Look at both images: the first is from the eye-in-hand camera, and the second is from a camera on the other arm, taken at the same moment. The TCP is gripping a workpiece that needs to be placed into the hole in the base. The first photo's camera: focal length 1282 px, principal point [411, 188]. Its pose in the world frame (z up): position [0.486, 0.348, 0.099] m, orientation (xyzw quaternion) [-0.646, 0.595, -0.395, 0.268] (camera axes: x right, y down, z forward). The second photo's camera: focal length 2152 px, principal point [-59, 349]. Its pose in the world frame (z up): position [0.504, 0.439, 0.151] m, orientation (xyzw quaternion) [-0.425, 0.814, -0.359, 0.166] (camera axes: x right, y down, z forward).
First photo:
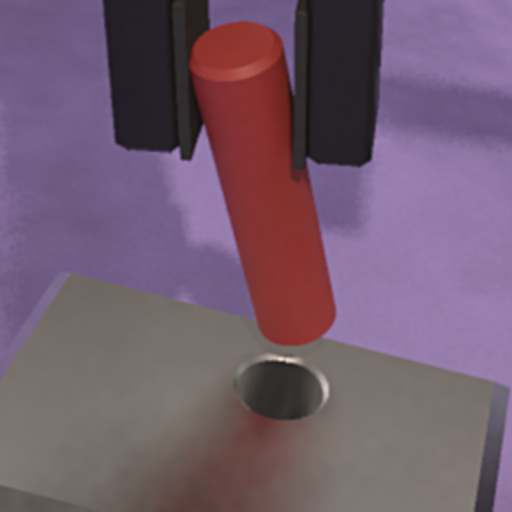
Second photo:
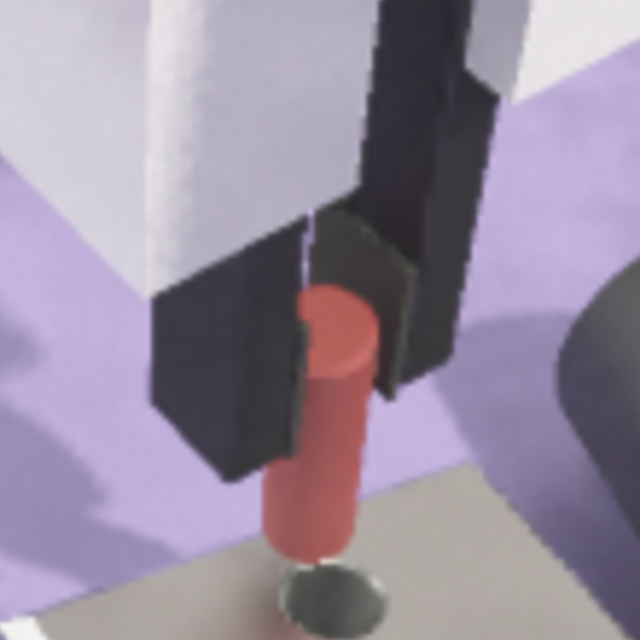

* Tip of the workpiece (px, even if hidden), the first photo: [297, 320]
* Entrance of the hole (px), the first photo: [281, 385]
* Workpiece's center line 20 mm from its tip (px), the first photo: [260, 161]
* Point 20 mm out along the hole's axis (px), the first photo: [313, 212]
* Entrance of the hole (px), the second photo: [332, 598]
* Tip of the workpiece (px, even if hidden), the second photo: [308, 524]
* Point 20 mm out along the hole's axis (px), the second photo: [375, 427]
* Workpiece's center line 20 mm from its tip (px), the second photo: [316, 409]
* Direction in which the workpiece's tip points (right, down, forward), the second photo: [0.11, 0.50, 0.86]
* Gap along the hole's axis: 4 mm
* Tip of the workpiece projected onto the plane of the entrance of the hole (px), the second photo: [300, 558]
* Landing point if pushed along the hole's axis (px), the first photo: [291, 353]

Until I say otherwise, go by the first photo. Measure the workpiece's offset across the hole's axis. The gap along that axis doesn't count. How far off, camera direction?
5 mm too far from the camera.

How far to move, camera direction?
5 mm toward the camera.

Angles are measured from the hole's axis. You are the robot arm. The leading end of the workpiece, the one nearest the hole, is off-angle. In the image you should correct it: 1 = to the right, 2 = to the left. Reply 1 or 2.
2

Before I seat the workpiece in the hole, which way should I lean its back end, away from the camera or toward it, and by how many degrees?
Away from the camera, by 10 degrees.

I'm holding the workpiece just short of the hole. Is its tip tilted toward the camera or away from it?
Away from the camera.

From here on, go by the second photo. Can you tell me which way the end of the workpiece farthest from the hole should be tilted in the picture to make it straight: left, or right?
Right
